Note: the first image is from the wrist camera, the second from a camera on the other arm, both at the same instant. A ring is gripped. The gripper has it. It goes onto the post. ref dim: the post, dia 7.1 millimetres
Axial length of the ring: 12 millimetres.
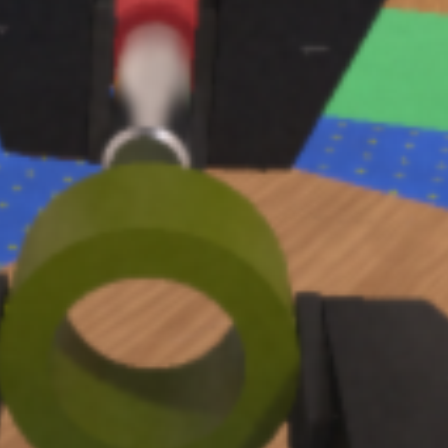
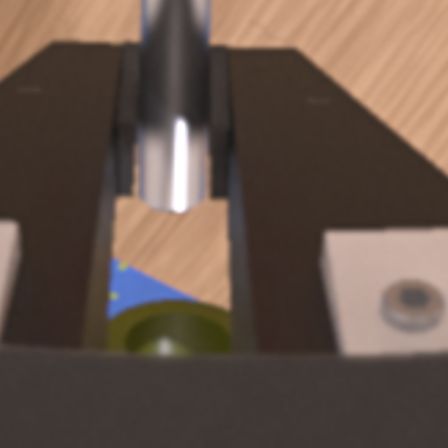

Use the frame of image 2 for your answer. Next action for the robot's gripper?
It's lined up and straight, so slide it straight on.
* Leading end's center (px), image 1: (151, 289)
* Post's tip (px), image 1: (145, 169)
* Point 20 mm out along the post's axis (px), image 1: (137, 269)
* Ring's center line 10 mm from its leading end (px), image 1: (148, 352)
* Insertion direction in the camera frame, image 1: [-0.04, -0.15, 0.99]
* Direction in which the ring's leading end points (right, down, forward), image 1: [-0.04, -0.15, 0.99]
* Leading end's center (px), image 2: (178, 342)
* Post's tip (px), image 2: (171, 198)
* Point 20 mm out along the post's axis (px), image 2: (169, 345)
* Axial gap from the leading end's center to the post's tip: 20.5 mm
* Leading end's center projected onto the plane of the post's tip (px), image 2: (181, 193)
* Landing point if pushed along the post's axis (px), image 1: (157, 185)
